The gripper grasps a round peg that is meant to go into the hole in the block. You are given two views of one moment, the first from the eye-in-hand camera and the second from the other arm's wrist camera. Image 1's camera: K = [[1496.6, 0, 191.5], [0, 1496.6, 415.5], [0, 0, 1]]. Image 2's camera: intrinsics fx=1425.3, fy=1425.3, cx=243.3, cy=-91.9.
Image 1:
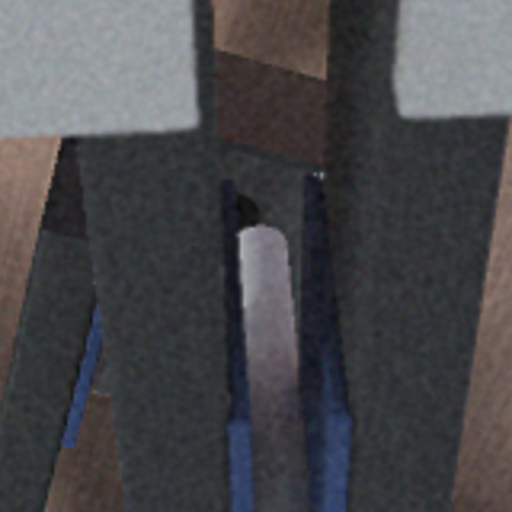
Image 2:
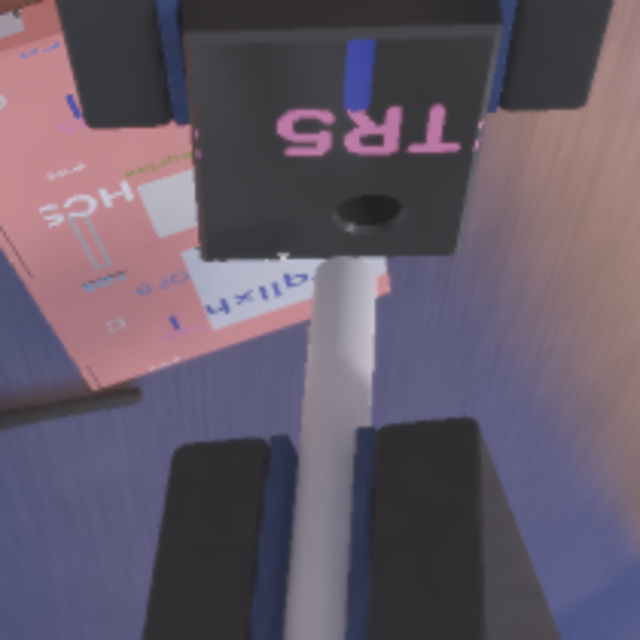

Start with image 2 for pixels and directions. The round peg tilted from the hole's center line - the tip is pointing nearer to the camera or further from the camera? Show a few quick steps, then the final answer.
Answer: If it were straight, the round peg would be seen about 62° from end-on
It's seen about 51° from end-on
Its tail end leans 62 - 51 = 11° nearer to the camera, so its tip points further from the camera
=> further
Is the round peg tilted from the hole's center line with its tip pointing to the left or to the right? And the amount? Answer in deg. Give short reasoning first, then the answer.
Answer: Tip at (345, 270)
20 mm back along its center line: (329, 519)
If it were straight, that would be at (367, 546)
The difference has a component of 34.4 px to the left
At about 15.45 px/mm, that's 34.4 / 15.45 = 2.2 mm
Its tail end leans asin(2.2 / 20) = 6° that way, so its tip points to the right
=> right, 6°
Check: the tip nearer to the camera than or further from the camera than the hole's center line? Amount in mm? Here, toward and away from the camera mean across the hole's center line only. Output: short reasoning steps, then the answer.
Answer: Image 2: tip at (345, 270), hole at (369, 214)
Image 1: tip at (259, 241), hole at (233, 220)
Let g be the gap along the axis, d the offset away from image 2's camera, and s the offset to the right in image 2
s ≈ -2.1 mm
In image 2 it looks 3.9 mm out along the axis: 0.86 g + 0.5 d + 0.01 s = 3.9
In image 1 it looks 1.6 mm out along the axis: 0.51 g - 0.85 d - 0.14 s = 1.6
Solving: g = 4.0 mm, d = 0.9 mm
=> further, 0.9 mm
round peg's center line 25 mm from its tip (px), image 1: (277, 474)
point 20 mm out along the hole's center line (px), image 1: (226, 353)
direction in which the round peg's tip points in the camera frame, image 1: [-0.03, -0.77, 0.64]
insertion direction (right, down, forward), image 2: [-0.02, -0.73, 0.68]
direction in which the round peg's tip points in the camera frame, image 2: [0.11, -0.59, 0.80]
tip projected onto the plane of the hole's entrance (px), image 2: (342, 222)
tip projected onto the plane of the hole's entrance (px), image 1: (259, 216)
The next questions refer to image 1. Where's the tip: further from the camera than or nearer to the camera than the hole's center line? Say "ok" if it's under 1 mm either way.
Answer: ok
